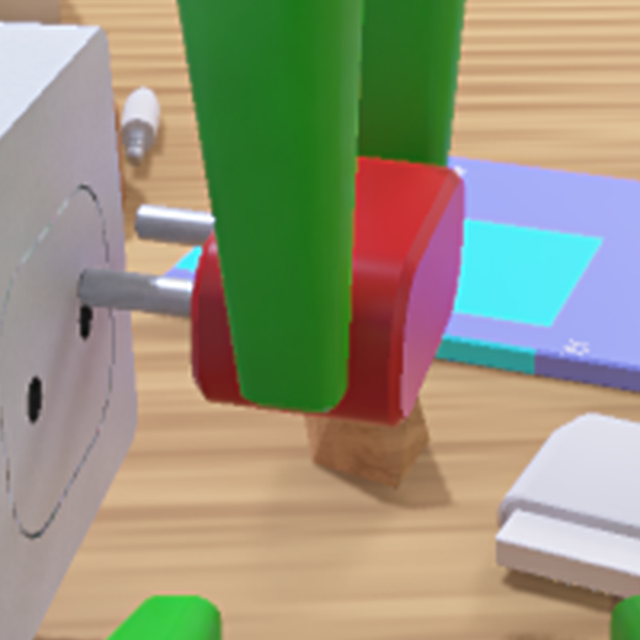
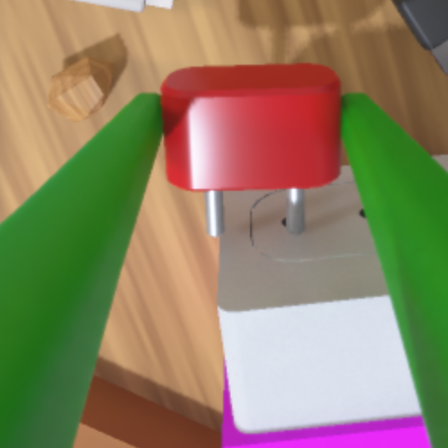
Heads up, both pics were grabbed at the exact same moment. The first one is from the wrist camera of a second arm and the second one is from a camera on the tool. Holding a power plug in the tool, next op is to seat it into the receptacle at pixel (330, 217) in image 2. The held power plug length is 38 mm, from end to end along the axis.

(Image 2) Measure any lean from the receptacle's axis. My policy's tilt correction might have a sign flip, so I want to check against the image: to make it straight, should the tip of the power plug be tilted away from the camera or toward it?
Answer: The tip should be tilted away from the camera.

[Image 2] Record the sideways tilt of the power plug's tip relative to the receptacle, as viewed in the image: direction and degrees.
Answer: Left, 5°

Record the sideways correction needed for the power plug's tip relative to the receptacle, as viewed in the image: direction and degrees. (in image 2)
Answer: Right, 5°

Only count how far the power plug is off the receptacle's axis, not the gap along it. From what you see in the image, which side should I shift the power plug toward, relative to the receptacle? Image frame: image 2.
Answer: The right

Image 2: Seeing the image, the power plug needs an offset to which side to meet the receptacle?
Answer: The right

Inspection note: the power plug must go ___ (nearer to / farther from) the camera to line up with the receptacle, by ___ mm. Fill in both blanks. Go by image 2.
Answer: Farther from, 5 mm

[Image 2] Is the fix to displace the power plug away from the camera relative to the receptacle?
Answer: Yes
